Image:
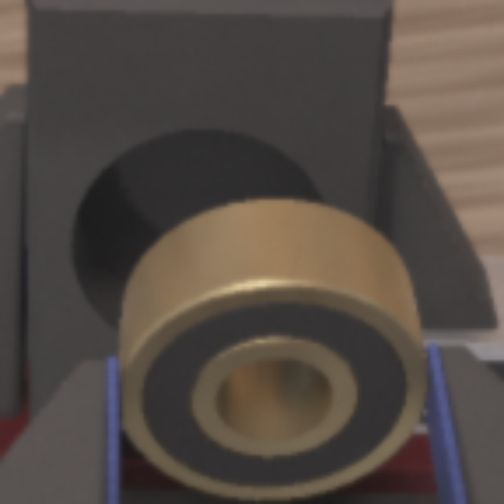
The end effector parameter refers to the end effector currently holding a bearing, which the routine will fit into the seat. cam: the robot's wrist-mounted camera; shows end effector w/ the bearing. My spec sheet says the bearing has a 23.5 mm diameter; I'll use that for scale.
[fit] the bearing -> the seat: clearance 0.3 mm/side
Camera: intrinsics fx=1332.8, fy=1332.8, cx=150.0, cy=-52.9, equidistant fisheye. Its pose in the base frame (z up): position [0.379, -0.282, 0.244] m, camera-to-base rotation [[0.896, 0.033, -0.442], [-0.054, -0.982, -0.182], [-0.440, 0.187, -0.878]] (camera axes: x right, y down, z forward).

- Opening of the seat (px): (201, 248)
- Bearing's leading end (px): (268, 315)
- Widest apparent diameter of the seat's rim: 260 px
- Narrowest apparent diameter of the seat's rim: 226 px
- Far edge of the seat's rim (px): (214, 355)
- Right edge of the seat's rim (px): (331, 232)
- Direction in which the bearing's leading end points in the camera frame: [0.02, -0.43, 0.90]
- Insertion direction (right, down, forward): [0.00, -0.27, 0.96]

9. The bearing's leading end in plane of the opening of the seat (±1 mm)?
No
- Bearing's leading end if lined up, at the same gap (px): (208, 340)
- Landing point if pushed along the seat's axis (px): (254, 225)

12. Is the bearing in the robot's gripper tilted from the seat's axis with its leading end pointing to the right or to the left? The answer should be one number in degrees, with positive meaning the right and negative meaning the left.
2.2

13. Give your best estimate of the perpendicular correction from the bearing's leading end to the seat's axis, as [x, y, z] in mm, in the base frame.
[-4.5, -2.0, 2.0]

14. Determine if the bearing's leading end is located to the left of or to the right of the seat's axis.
Right

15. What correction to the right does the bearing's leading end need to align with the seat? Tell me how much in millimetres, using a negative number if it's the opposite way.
-5.0

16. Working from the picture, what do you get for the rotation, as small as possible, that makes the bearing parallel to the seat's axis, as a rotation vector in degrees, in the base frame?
[-9, 2, 4]

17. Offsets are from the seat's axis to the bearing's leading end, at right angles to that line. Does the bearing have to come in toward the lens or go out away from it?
out

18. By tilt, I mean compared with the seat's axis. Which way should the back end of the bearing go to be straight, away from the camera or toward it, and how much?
Toward the camera, 9.6 degrees.

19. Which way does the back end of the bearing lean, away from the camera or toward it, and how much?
Away from the camera, 9.6 degrees.

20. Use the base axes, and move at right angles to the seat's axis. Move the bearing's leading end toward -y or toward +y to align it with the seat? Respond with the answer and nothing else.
-y

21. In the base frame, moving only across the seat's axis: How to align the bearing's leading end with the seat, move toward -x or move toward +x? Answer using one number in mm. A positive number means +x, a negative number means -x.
-4.5
